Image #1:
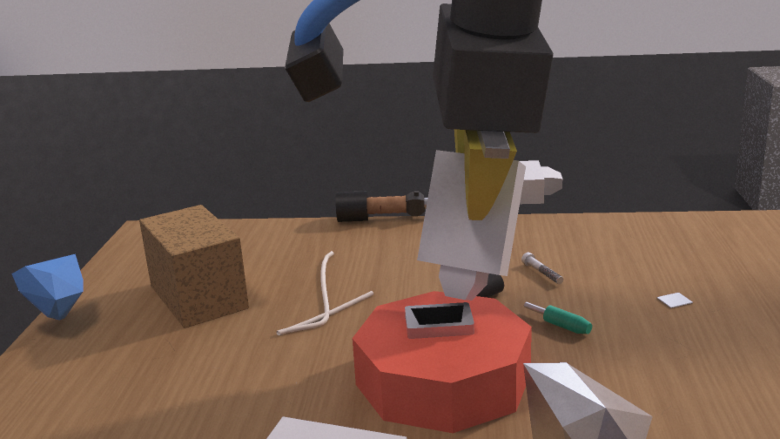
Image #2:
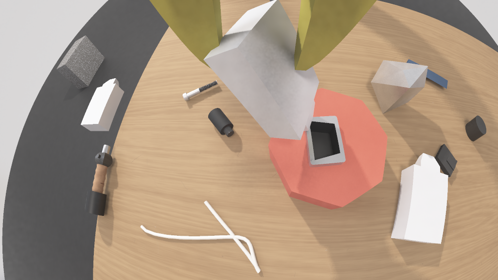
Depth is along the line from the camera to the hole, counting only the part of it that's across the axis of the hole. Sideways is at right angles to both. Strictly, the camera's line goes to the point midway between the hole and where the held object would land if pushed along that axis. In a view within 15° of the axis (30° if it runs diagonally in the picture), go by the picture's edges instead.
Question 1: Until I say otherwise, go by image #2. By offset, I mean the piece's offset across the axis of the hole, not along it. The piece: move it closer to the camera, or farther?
Closer
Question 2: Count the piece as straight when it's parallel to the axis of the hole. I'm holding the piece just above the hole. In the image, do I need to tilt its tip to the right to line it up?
No
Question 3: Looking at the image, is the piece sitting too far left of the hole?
Yes
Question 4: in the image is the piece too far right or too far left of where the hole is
too far left
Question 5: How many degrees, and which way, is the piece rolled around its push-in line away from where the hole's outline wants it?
24° clockwise.
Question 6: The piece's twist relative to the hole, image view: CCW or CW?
CW
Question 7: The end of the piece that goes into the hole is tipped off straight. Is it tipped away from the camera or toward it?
toward
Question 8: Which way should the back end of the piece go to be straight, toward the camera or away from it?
Toward the camera, by 2°.
